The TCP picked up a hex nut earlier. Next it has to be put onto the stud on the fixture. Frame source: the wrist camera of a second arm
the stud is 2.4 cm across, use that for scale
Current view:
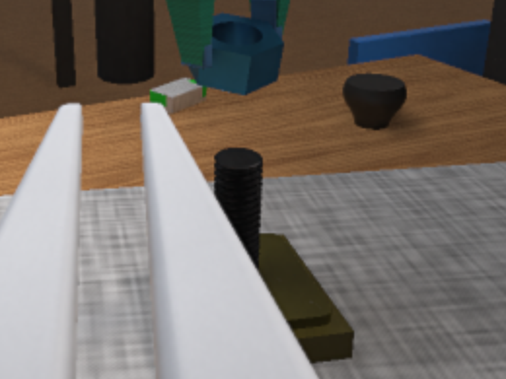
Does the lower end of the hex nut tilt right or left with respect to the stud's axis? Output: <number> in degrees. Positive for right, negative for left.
-6
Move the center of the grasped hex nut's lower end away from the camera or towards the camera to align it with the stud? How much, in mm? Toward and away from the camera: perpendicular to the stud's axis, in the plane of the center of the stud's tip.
Can't tell exactly from this view: somewhere between 13.0 mm towards and 3.0 mm towards. I'd look again from closer, or from another side.
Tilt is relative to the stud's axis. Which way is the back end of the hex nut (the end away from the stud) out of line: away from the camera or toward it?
Toward it
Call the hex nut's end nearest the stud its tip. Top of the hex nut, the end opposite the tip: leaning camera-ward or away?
Camera-ward
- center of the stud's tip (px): (238, 156)
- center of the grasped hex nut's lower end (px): (230, 71)
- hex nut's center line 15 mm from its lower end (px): (234, 43)
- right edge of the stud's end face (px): (261, 157)
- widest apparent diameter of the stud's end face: 45 px
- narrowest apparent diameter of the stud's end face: 19 px
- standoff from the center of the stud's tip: 42.0 mm
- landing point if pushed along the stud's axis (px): (228, 151)
